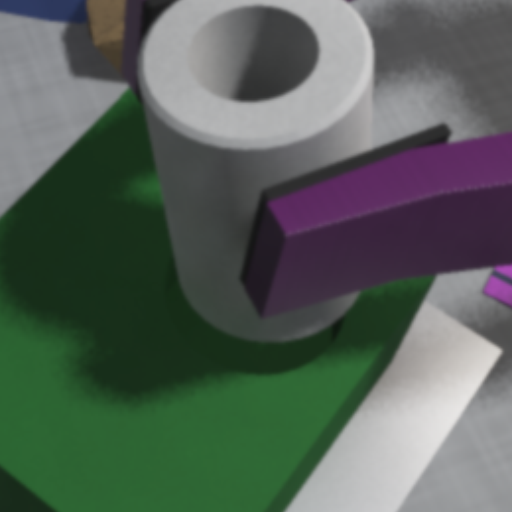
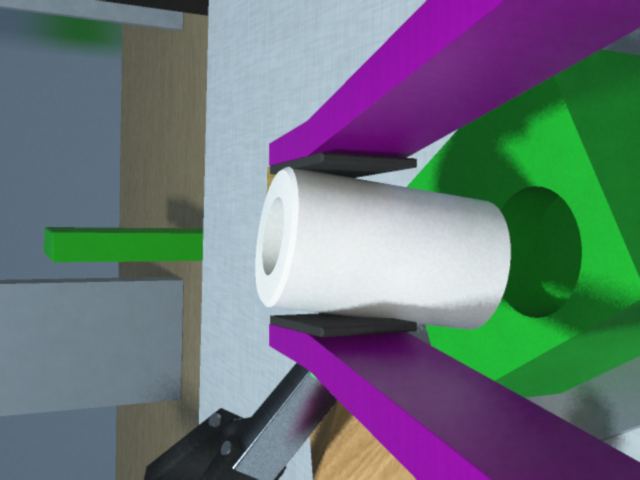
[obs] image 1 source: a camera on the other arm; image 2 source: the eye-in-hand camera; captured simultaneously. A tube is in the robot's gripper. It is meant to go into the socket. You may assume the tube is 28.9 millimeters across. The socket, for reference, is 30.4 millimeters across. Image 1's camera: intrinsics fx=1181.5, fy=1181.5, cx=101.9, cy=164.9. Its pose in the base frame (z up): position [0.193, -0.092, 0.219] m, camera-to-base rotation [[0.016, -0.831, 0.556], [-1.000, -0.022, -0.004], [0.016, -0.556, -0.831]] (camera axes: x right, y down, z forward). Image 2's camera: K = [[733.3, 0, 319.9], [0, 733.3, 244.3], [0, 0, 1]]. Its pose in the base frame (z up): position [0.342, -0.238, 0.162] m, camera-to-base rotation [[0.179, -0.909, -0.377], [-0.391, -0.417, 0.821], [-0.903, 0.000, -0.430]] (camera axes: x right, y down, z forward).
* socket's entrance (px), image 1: [255, 290]
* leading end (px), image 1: [270, 258]
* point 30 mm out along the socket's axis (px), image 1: [280, 193]
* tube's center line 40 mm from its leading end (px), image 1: [256, 87]
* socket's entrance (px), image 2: [532, 251]
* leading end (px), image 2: [473, 264]
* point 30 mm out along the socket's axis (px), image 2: [423, 252]
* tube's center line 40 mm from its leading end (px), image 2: [303, 240]
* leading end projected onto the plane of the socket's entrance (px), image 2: [529, 264]
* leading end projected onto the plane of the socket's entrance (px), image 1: [257, 306]
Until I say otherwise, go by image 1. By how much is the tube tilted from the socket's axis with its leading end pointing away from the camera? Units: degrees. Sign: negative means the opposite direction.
-1
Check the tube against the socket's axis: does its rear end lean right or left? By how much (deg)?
left, 11 degrees
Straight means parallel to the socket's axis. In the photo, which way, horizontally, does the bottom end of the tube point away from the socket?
Right
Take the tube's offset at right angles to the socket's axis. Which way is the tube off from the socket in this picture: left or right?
right
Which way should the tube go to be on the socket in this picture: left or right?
left
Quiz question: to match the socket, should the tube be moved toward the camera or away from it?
Away from it
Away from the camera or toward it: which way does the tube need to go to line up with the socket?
away
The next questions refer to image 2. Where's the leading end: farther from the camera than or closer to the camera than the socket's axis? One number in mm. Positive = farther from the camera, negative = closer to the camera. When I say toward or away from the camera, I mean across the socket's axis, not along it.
1.1
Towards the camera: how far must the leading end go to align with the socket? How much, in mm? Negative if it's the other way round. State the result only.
1.1
